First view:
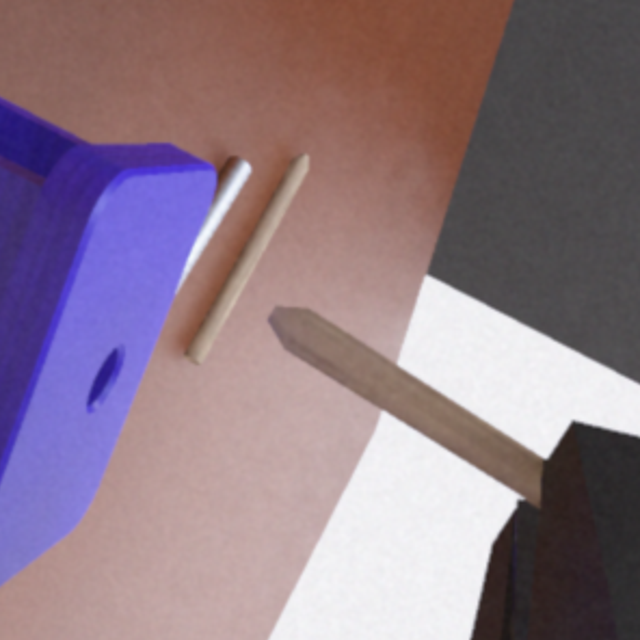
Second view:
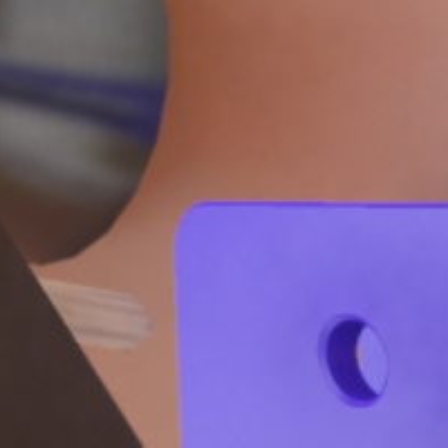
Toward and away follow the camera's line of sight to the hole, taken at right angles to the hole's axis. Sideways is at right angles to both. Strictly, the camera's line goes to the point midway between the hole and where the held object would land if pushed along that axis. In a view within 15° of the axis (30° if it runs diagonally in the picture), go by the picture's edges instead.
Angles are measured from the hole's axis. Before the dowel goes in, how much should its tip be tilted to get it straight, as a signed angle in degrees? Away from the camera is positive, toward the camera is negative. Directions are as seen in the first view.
+9°
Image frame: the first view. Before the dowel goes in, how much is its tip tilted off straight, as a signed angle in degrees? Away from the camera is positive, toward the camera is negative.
-9°
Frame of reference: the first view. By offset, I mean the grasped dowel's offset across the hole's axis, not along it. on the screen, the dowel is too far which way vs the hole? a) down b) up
b
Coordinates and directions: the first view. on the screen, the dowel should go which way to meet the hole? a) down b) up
a
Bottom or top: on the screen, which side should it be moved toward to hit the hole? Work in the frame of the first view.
bottom
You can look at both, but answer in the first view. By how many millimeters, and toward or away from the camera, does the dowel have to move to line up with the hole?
1.8 mm away from the camera.
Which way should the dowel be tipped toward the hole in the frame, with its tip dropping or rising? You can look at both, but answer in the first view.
dropping
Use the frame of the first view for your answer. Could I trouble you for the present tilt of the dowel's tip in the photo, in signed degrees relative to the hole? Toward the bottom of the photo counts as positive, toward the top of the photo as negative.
-5°
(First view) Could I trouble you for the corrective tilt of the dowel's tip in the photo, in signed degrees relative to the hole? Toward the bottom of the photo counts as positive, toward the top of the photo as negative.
+5°
